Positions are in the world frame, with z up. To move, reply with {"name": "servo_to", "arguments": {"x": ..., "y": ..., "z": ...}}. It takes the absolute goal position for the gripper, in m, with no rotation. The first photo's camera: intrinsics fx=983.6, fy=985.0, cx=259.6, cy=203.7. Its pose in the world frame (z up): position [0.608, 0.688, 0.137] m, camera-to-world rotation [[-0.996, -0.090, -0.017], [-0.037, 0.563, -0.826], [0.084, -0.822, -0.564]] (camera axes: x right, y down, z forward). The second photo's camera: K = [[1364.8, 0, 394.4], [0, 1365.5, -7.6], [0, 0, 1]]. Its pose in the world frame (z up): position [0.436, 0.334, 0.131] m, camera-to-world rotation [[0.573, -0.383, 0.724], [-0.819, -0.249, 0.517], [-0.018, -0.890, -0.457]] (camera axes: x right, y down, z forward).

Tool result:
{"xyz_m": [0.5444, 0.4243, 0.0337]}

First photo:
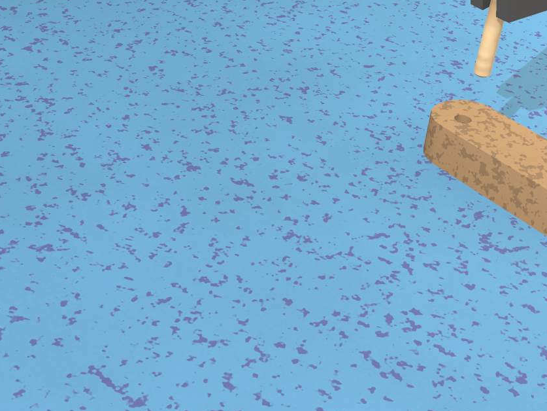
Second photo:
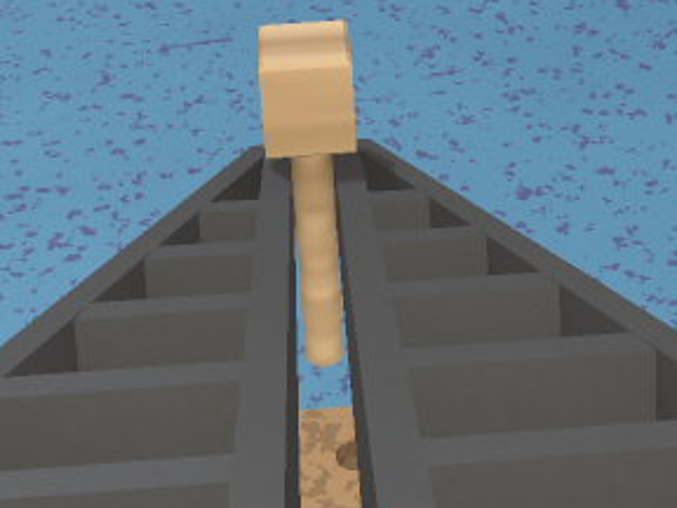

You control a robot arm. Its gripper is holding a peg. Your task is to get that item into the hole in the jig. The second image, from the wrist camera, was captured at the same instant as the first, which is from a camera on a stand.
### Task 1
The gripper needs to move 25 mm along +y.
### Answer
{"name": "servo_to", "arguments": {"x": 0.5444, "y": 0.4493, "z": 0.0337}}
